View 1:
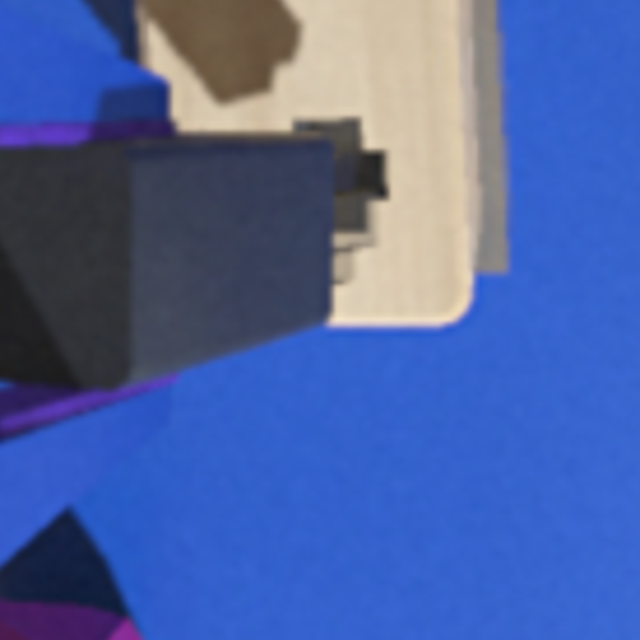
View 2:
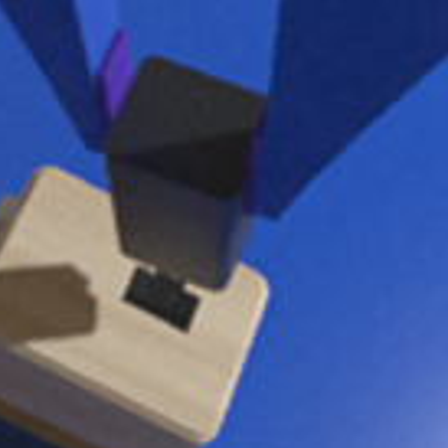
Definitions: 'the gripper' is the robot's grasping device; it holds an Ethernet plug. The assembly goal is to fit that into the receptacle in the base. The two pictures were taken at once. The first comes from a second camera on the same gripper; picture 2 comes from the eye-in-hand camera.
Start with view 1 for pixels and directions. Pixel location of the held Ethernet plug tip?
(321,215)
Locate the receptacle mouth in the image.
(330,176)
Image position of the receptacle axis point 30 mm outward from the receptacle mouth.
(285,289)
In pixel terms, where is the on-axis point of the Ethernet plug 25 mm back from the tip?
(210,234)
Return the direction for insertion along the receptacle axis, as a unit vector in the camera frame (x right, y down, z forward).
[0.23, -0.27, 0.93]
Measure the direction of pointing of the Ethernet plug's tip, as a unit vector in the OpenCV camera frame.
[0.46, 0.00, 0.89]
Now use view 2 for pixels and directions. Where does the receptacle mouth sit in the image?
(161,299)
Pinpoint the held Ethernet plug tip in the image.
(188,262)
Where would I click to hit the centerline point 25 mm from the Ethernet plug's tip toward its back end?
(188,207)
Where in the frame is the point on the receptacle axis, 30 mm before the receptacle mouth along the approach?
(229,225)
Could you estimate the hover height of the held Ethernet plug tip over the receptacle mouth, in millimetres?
13.3
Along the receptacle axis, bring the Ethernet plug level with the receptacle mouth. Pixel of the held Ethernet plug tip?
(160,292)
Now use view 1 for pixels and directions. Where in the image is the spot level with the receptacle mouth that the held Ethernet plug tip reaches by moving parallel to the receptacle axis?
(339,170)
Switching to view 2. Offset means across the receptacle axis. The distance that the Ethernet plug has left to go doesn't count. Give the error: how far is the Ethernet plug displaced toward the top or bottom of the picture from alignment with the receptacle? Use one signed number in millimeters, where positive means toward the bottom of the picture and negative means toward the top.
-1.1 mm
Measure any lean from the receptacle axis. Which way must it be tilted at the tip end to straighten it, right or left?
left
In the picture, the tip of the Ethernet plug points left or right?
right
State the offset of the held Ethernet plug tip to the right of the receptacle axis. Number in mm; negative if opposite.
-0.2
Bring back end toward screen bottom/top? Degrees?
Toward screen top, 6°
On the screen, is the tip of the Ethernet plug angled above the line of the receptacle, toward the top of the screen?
Yes
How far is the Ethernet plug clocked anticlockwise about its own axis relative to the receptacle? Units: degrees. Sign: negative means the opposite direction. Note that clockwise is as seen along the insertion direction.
0
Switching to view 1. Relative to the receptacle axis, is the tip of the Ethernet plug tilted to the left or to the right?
Right
